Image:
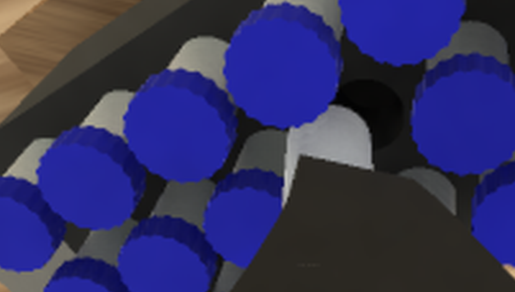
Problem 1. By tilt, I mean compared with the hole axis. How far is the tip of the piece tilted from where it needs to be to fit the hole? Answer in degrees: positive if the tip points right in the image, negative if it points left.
-8°

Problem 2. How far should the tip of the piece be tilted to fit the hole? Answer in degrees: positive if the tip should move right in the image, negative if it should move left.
+8°

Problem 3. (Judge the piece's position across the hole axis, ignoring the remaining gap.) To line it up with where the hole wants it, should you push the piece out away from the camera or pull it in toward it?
Push out

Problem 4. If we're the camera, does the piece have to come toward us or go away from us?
away from us

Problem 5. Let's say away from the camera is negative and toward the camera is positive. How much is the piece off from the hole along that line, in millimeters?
+2.1 mm

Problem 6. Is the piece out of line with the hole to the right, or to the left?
left
